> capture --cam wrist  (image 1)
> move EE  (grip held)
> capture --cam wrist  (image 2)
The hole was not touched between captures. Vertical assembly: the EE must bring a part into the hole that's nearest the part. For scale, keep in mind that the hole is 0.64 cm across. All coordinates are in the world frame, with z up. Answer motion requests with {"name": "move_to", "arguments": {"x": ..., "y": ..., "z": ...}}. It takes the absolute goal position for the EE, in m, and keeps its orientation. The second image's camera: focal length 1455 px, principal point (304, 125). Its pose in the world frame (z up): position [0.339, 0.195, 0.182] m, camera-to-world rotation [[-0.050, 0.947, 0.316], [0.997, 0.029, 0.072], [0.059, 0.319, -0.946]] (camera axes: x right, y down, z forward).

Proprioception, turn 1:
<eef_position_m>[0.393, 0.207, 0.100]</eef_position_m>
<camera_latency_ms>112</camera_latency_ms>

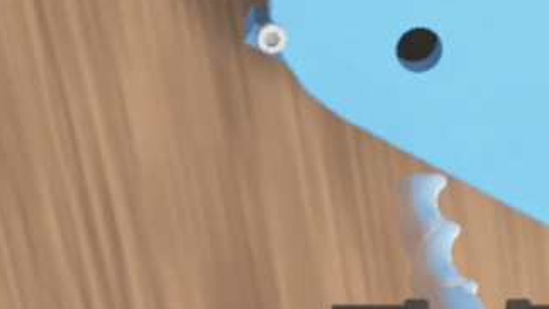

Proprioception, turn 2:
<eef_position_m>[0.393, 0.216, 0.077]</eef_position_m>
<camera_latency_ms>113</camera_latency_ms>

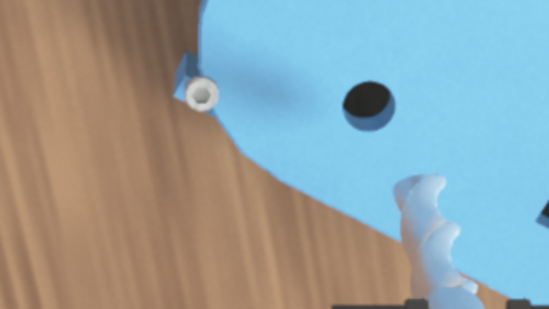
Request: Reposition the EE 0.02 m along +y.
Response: {"name": "move_to", "arguments": {"x": 0.393, "y": 0.236, "z": 0.077}}
